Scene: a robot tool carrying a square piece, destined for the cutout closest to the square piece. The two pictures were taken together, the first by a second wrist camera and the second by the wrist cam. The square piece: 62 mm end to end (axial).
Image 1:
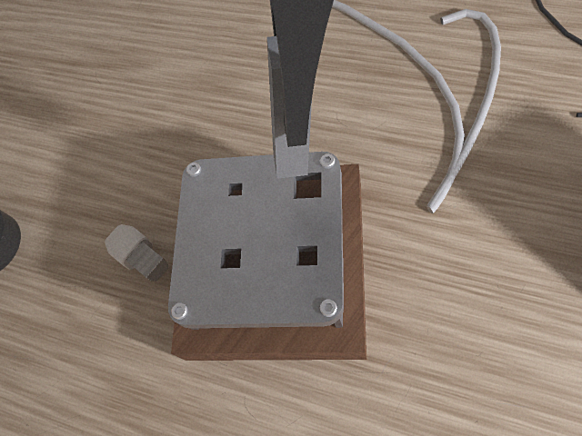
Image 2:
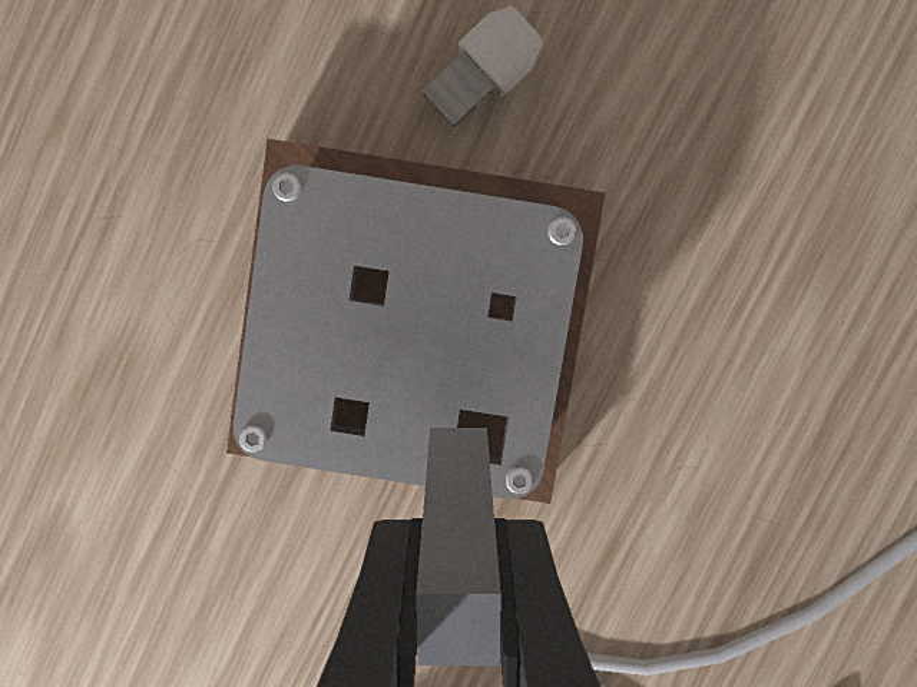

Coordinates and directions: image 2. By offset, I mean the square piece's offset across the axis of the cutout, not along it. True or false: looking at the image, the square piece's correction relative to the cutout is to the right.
True
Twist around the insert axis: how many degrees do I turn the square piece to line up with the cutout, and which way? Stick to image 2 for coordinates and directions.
9.0°, clockwise
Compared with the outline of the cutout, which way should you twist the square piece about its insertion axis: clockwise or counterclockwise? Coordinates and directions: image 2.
Twist it clockwise.
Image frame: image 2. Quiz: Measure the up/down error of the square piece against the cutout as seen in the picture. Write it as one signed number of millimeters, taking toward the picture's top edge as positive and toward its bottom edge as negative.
+3.3 mm
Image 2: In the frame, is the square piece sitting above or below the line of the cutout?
Above
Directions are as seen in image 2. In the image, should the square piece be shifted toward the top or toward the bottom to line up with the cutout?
Toward the bottom
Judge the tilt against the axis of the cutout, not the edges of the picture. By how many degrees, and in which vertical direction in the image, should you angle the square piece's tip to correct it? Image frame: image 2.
9.6° down
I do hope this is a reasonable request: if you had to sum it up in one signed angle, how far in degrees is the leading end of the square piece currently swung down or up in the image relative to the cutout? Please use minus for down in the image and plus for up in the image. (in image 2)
+9.6°
